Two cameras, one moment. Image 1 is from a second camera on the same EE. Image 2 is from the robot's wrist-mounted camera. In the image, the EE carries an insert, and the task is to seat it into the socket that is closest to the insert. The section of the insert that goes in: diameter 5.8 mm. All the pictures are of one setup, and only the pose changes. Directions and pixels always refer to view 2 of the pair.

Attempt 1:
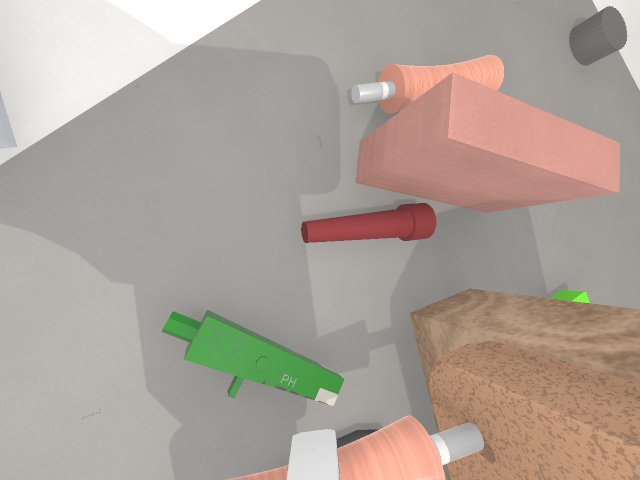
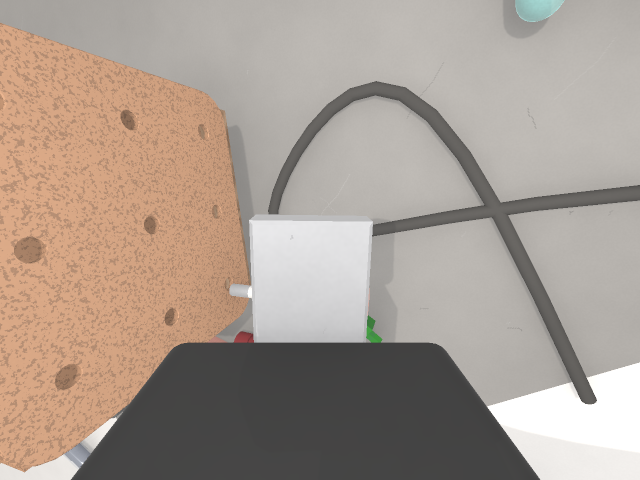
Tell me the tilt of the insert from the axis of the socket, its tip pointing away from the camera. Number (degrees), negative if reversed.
-7

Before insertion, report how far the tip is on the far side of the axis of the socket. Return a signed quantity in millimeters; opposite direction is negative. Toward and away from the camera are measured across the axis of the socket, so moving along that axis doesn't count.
+1.8

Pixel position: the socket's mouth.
(229, 284)

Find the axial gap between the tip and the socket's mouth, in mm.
0.8 mm

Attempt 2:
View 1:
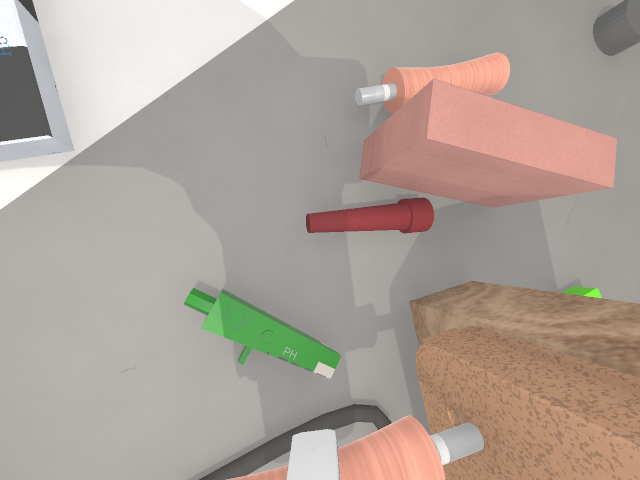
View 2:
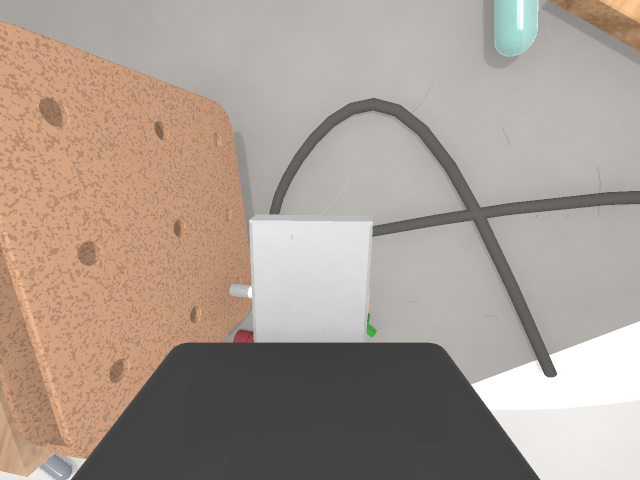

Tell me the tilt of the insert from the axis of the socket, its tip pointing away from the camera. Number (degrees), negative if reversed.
-1

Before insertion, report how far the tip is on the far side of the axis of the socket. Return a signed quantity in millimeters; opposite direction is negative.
-6.9

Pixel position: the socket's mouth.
(238, 283)

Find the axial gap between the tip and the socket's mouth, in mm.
0.7 mm

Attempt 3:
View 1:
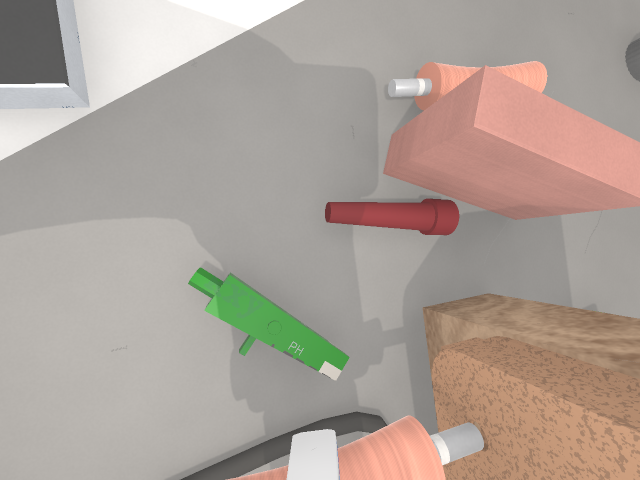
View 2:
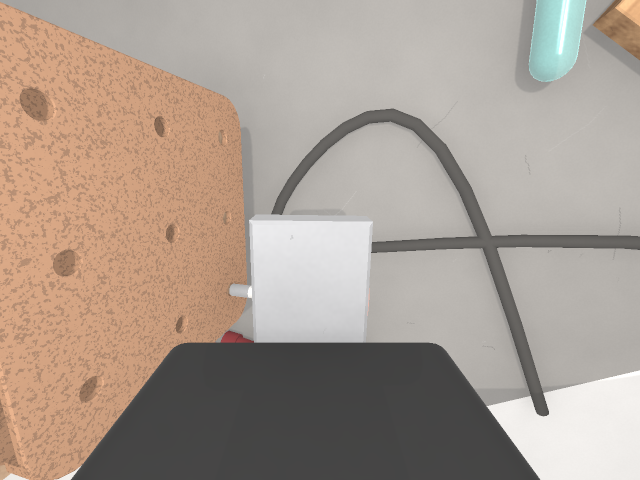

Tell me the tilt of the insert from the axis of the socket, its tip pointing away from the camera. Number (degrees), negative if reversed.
0

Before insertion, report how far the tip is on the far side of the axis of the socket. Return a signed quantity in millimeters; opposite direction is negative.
0.0

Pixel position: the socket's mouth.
(231, 289)

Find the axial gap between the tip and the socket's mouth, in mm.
0.6 mm

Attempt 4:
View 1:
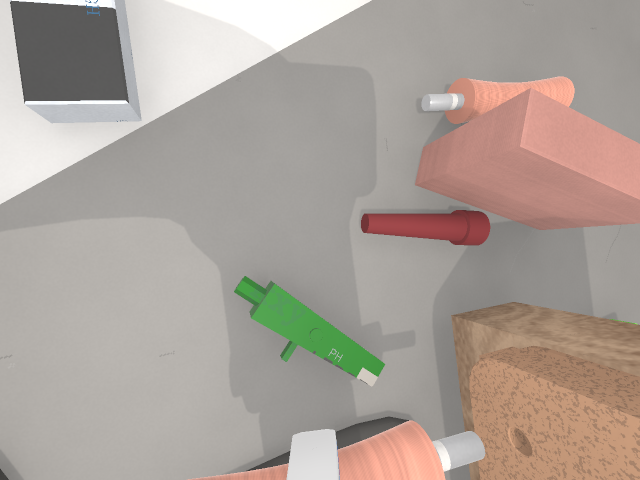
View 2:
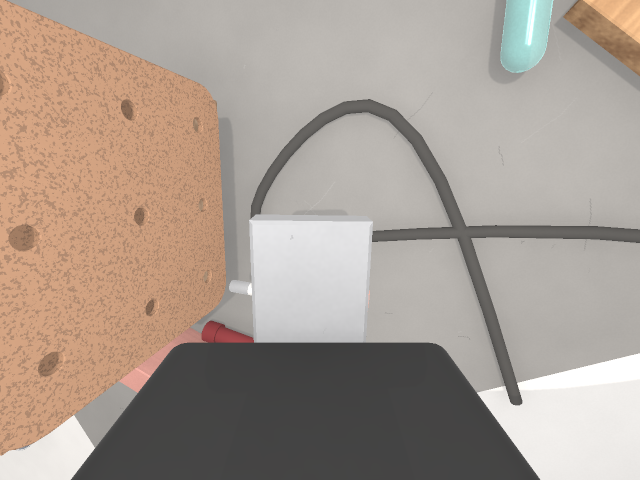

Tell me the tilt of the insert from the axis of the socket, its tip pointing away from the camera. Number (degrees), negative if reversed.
-1

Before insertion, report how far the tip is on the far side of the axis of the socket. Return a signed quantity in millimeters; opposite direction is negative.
+1.4

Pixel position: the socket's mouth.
(207, 276)

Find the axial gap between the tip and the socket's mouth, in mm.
13.0 mm

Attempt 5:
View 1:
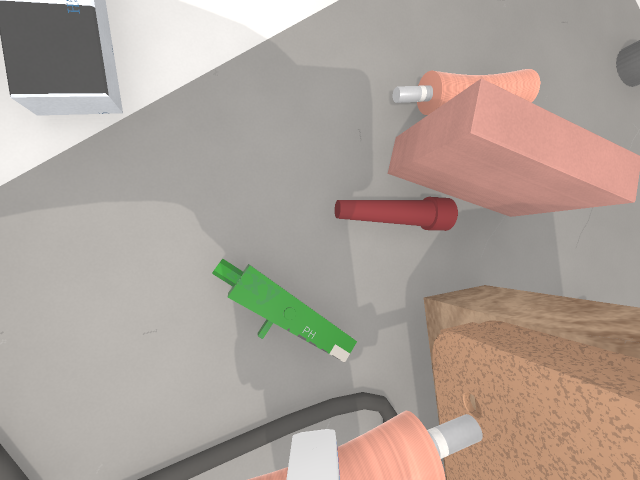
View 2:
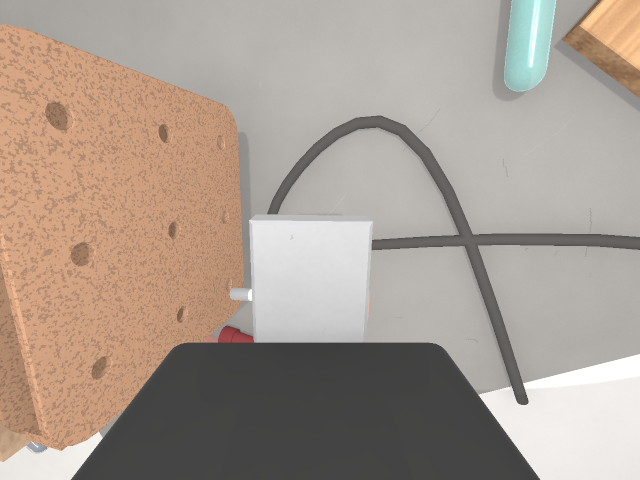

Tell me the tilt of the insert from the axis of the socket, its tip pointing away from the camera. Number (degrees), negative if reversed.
+1

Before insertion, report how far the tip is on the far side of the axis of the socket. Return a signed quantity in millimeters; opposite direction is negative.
-7.1

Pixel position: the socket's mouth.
(228, 284)

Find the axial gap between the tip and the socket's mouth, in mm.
7.1 mm
